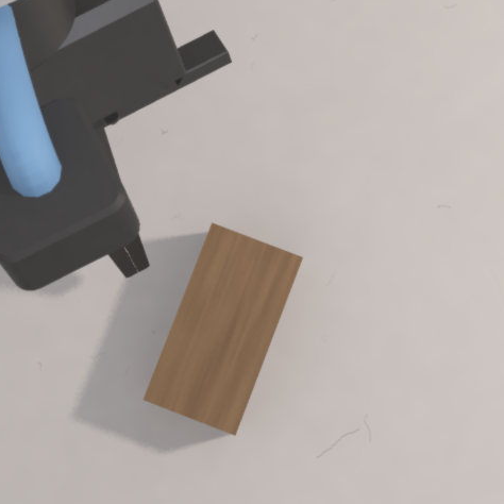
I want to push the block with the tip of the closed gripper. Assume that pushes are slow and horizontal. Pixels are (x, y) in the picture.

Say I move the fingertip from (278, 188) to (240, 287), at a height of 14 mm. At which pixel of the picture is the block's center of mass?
(223, 329)

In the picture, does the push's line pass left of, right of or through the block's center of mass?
Through it

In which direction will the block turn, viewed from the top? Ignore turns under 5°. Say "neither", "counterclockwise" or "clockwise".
neither
